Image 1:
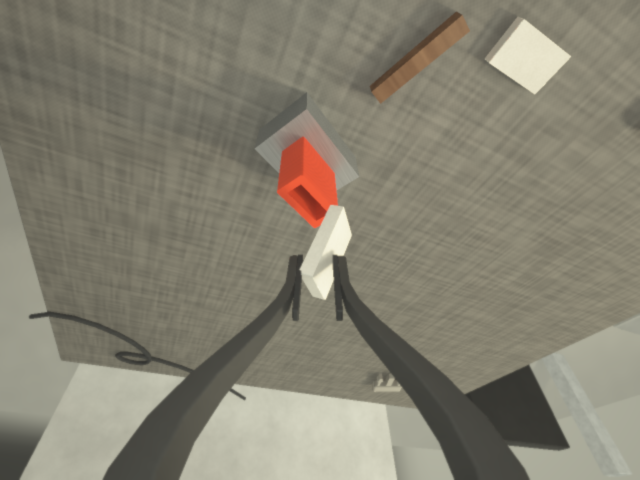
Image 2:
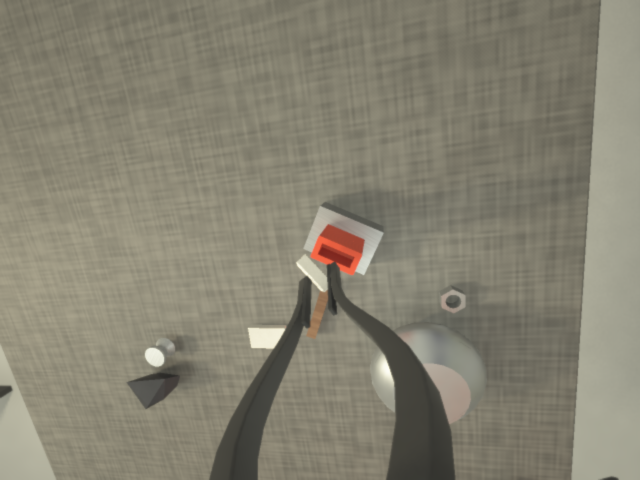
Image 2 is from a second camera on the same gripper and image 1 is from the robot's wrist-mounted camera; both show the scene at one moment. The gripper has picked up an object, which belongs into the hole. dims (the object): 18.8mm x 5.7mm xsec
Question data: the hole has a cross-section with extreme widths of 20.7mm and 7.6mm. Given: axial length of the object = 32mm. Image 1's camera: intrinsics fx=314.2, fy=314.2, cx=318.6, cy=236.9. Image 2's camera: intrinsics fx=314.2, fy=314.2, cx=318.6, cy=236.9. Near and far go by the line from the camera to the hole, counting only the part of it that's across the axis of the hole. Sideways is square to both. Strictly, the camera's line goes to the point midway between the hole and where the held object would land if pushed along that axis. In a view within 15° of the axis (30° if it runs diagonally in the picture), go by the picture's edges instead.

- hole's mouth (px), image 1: [308, 203]
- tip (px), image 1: [341, 220]
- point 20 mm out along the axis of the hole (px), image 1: [308, 235]
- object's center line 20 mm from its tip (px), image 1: [324, 259]
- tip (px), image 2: [313, 274]
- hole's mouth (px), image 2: [335, 255]
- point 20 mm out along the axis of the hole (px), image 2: [330, 267]
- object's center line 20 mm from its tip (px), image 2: [314, 273]
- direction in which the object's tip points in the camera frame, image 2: [-0.05, 0.15, 0.99]
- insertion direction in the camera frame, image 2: [0.18, -0.25, 0.95]
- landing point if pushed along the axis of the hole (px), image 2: [317, 267]
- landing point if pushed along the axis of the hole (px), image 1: [339, 201]

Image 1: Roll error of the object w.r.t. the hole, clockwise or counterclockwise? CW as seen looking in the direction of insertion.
clockwise

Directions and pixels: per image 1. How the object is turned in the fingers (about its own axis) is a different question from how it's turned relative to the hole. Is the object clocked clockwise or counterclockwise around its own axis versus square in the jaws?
counterclockwise

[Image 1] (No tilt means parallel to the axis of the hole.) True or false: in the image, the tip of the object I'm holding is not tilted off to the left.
True

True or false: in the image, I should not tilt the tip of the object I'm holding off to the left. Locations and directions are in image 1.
False

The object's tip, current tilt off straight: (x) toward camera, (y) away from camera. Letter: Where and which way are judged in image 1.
x

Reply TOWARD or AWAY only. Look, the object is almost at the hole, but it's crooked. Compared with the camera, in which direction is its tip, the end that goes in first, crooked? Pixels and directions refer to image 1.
TOWARD

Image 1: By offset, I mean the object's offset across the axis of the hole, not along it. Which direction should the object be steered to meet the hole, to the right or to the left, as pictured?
It should be steered to the left.

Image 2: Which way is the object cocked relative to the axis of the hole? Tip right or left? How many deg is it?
2 degrees left

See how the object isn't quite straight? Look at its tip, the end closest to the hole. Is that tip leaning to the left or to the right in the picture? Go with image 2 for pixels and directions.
Left
